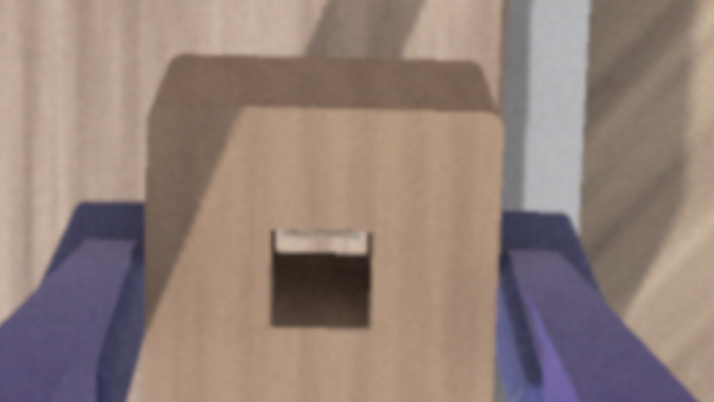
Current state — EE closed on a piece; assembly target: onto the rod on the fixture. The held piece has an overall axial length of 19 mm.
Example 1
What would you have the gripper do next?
It's lined up and straight, so push it straight on.

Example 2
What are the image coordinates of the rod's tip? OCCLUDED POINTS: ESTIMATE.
[321, 202]

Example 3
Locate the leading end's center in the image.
[322, 208]

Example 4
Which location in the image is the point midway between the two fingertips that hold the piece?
[321, 247]

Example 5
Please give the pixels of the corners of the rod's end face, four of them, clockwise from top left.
[291, 171], [353, 172], [352, 232], [290, 231]

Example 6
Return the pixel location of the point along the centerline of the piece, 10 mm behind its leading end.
[321, 244]

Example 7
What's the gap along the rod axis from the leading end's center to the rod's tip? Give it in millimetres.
2 mm

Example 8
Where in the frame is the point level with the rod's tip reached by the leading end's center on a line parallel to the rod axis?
[322, 203]
